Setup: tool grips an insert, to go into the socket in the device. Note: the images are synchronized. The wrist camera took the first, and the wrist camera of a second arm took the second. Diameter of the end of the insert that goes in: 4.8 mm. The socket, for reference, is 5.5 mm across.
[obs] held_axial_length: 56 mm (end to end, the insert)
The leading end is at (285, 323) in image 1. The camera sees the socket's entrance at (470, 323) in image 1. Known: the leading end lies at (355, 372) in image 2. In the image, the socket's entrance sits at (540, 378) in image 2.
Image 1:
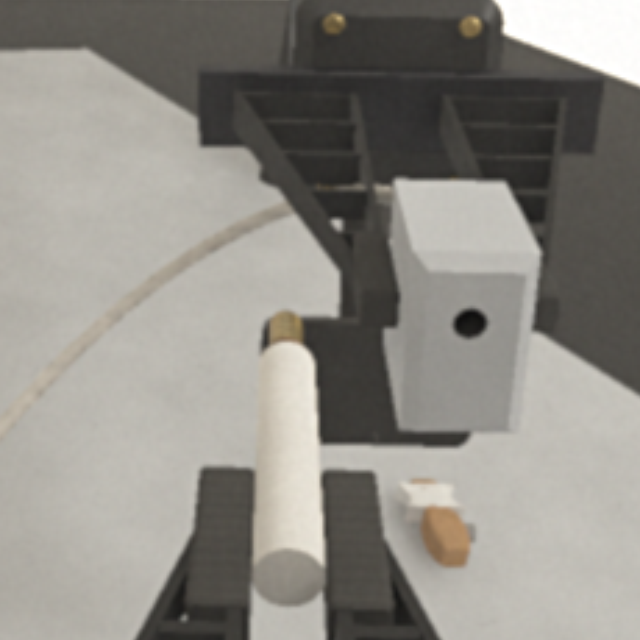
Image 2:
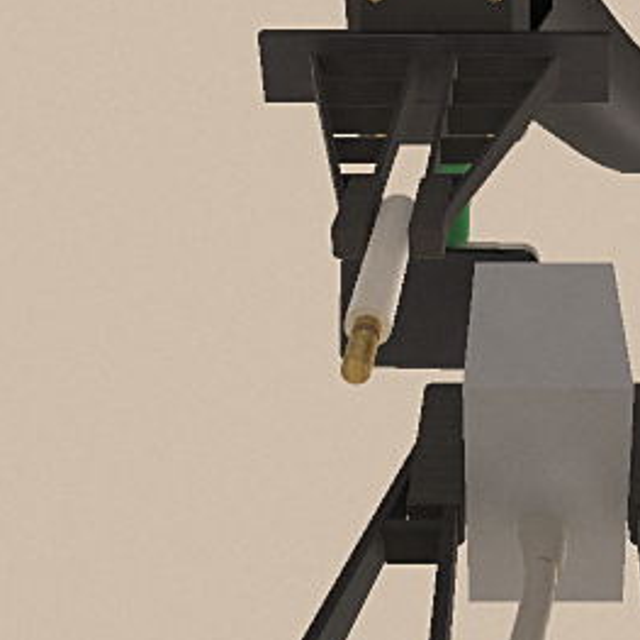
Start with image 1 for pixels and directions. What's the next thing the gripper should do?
Shift the insert 28 mm right and 6 mm away from the camera. Then guide it straight in.
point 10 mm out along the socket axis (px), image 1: (480, 356)
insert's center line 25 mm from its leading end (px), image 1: (286, 415)
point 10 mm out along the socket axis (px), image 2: (539, 341)
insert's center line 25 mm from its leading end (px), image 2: (378, 288)
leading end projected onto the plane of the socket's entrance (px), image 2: (353, 380)
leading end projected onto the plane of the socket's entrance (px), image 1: (285, 316)
